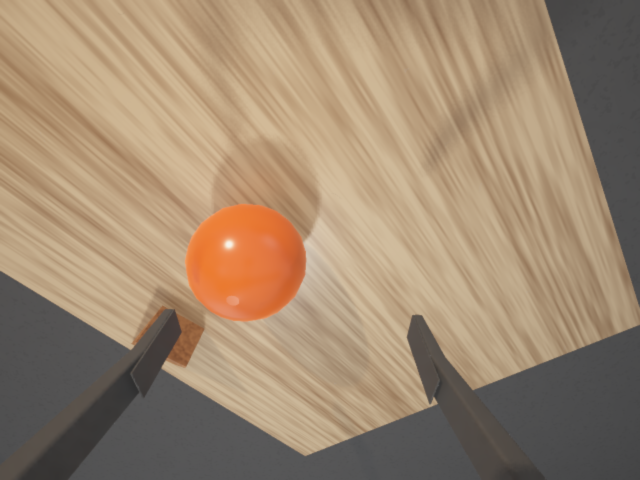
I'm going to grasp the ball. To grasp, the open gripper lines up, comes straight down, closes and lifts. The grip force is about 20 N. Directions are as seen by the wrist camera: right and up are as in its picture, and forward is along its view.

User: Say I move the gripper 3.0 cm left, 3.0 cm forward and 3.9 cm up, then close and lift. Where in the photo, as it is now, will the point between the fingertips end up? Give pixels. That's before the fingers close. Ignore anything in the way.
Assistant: (245, 238)

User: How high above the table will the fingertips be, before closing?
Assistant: 3.8 cm

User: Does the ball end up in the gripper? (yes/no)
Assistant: yes
